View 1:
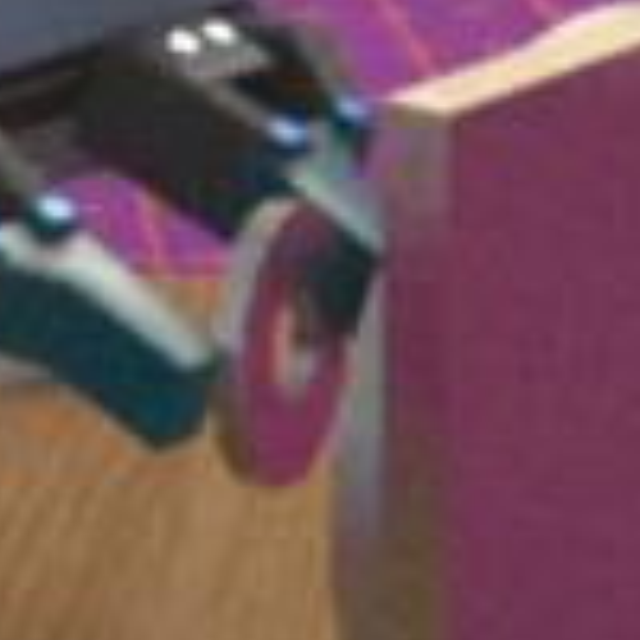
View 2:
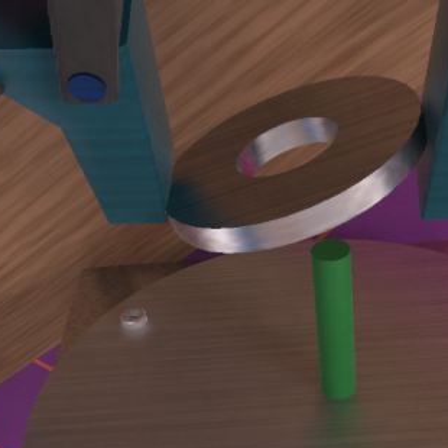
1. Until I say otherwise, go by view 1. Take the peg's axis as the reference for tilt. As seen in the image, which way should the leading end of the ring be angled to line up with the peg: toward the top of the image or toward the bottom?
bottom

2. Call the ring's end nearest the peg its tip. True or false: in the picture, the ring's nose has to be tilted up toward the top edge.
False

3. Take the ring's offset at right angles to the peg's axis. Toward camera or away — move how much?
5.2 mm away from the camera.

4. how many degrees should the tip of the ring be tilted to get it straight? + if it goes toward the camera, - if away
+14°

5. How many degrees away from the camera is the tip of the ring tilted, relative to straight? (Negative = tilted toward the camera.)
14°
